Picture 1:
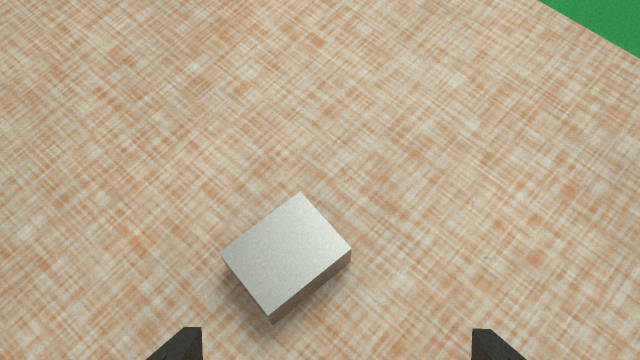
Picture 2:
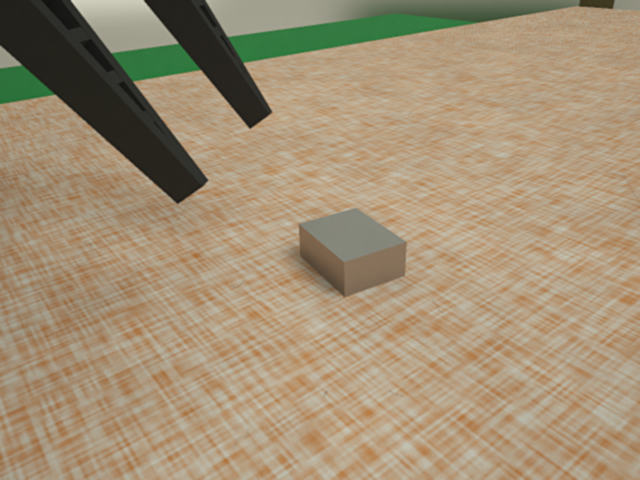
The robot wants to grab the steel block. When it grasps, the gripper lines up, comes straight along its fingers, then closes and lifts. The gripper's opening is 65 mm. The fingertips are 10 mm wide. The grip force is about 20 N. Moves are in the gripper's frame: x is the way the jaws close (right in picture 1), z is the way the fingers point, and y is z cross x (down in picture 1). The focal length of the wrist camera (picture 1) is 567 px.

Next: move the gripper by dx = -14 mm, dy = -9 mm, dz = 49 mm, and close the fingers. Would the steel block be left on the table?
Yes
